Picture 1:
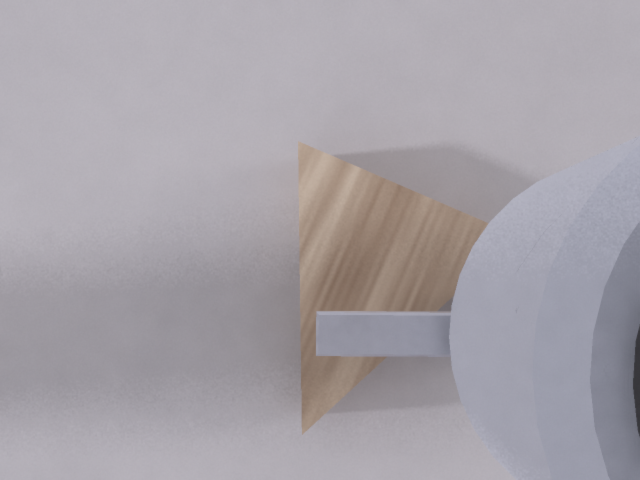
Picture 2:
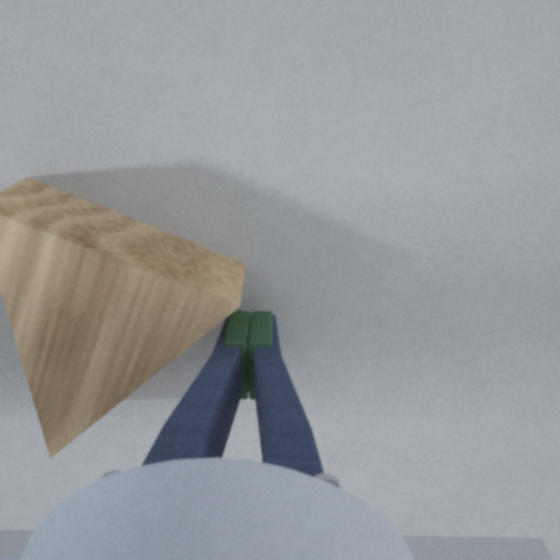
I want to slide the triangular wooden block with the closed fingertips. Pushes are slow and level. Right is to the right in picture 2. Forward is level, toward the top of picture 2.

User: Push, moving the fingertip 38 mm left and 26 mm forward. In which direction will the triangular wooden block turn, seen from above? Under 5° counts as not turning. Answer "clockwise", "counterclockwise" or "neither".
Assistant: counterclockwise
